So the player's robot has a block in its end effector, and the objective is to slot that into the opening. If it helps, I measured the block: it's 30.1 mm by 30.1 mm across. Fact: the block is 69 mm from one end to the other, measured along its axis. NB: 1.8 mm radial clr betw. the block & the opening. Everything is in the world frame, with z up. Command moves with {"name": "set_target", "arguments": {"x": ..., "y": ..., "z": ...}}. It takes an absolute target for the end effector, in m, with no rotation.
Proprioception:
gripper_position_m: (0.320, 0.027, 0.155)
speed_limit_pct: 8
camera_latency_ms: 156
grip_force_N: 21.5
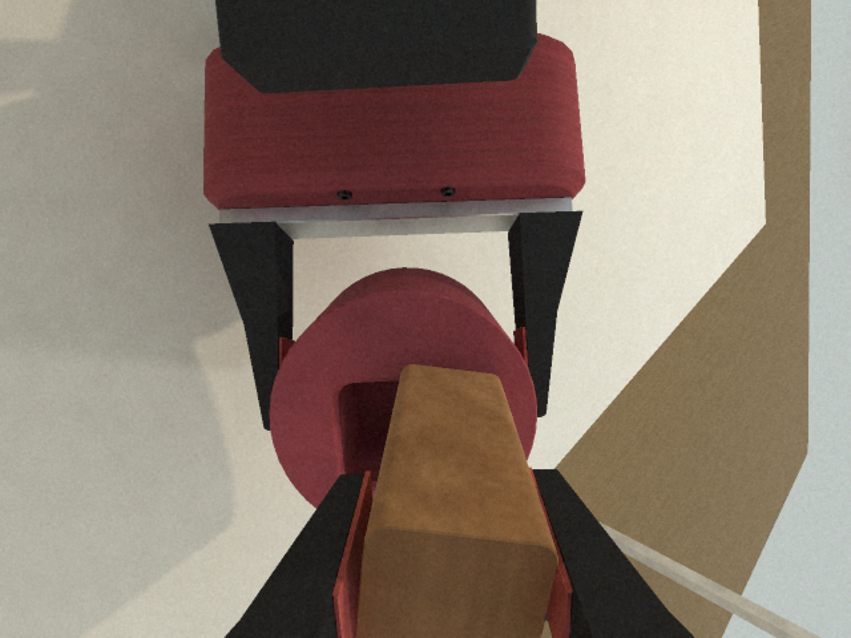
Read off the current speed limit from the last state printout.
8%
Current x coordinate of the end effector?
0.320
